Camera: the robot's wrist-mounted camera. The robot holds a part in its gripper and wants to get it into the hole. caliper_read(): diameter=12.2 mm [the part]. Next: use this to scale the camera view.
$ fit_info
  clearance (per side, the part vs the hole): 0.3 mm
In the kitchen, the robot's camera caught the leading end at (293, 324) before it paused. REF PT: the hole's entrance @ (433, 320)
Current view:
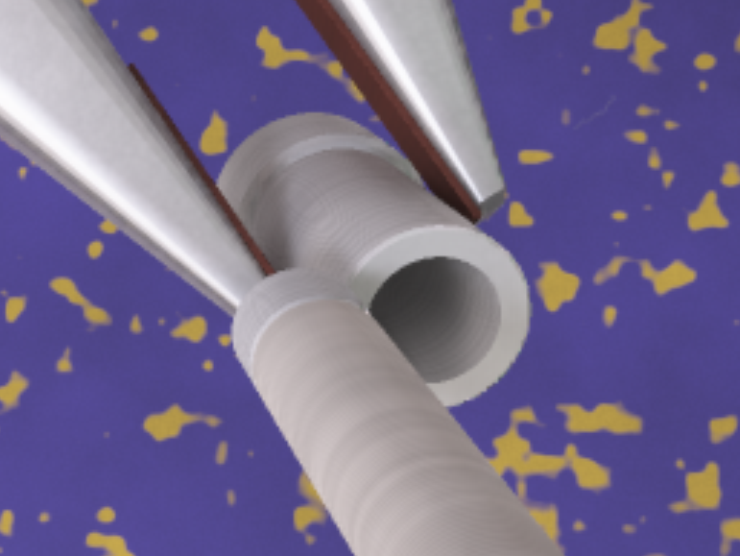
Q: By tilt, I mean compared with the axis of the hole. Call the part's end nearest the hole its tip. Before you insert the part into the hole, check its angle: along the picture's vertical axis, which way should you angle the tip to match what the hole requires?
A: Down
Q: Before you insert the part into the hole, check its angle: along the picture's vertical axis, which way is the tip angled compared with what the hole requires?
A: Up
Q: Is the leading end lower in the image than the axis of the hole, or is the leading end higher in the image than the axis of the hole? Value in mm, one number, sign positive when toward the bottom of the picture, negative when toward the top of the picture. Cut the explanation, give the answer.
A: 0.2
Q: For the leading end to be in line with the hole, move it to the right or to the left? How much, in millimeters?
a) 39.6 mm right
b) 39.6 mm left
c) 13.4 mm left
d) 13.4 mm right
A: d
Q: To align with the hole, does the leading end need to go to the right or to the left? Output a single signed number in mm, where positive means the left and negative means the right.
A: -13.4
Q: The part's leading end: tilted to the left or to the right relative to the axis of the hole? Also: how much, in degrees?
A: Right, 1°
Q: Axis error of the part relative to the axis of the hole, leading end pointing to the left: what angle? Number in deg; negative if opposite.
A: -1
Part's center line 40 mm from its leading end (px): (437, 532)
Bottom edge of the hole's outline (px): (426, 383)
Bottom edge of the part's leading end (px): (288, 373)
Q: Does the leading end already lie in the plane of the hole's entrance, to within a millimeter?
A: Yes
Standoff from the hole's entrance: 0.4 mm
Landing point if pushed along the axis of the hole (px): (292, 322)
